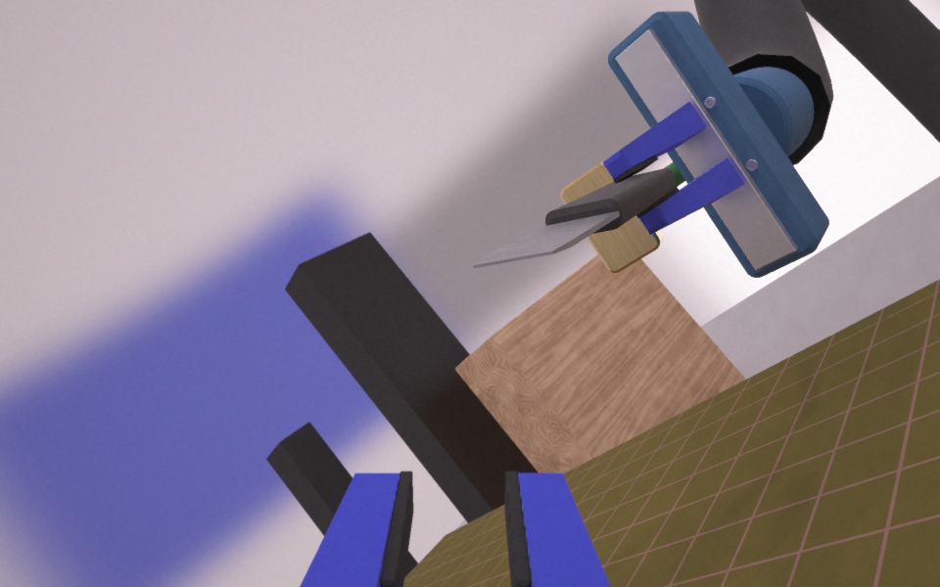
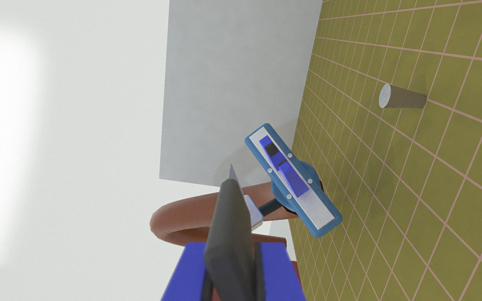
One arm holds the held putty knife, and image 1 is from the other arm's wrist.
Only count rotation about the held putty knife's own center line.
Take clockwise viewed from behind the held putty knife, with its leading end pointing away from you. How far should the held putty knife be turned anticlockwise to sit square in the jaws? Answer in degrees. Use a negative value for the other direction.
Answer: -21
